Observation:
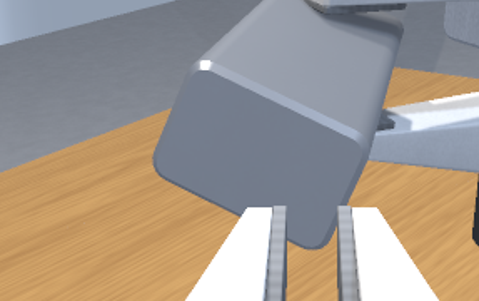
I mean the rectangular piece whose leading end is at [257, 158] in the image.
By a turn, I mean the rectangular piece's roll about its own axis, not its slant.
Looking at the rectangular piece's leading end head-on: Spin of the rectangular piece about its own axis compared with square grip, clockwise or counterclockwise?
clockwise

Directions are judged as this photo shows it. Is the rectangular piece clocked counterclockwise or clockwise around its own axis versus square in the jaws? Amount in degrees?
18.9° clockwise

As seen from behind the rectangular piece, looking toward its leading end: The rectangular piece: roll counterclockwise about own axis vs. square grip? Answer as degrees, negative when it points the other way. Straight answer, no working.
18.9
